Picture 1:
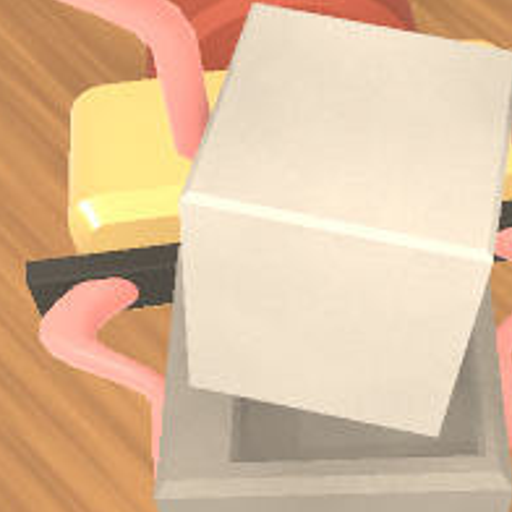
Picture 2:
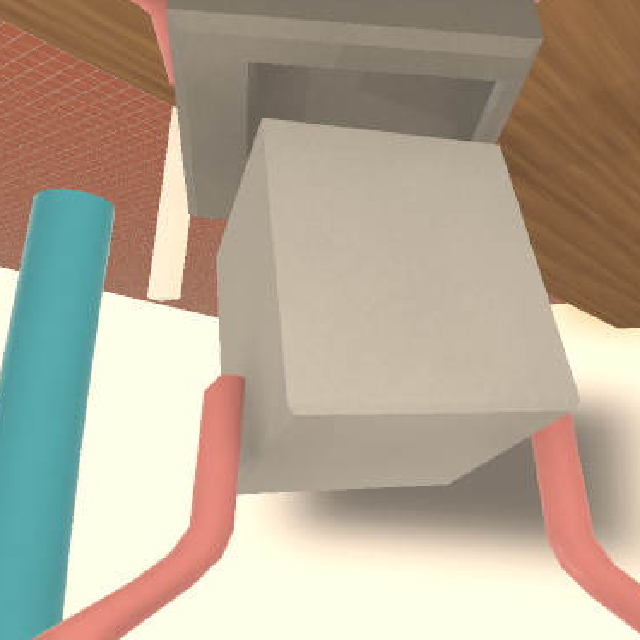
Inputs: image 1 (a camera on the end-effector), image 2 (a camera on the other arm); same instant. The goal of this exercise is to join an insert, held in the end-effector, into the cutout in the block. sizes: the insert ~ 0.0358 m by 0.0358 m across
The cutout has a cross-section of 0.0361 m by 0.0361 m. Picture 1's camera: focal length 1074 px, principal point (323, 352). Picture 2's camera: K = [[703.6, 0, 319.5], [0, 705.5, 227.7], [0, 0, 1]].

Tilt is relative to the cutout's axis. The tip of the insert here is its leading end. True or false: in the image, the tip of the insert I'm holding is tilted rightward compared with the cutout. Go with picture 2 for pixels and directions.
False

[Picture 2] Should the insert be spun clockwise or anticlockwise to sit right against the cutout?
anticlockwise

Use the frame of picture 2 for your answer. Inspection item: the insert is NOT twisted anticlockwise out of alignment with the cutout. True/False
True

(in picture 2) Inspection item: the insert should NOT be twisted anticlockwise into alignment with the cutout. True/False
False

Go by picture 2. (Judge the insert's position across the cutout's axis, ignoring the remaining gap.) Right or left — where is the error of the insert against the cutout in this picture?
Left

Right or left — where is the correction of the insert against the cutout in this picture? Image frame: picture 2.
Right

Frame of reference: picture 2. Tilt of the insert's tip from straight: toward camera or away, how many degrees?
Toward, 1.6°

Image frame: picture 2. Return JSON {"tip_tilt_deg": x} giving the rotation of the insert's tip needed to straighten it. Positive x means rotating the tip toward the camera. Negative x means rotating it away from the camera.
{"tip_tilt_deg": -1.6}

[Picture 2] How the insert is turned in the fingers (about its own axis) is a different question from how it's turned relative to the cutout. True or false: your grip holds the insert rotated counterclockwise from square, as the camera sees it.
False
